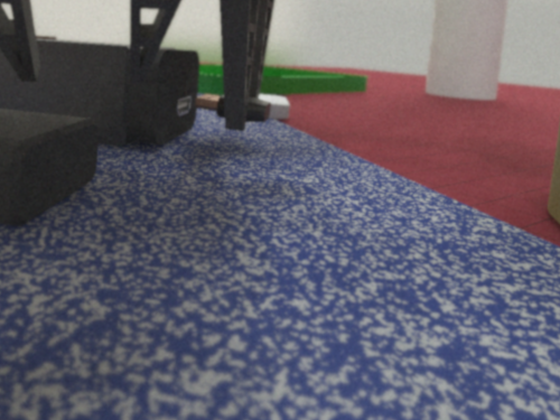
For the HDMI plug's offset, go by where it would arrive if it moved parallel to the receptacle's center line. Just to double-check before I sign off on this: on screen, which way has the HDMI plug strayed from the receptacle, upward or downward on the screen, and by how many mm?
Upward, 3 mm
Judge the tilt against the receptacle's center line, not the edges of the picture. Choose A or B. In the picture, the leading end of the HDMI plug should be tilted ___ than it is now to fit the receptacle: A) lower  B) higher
A
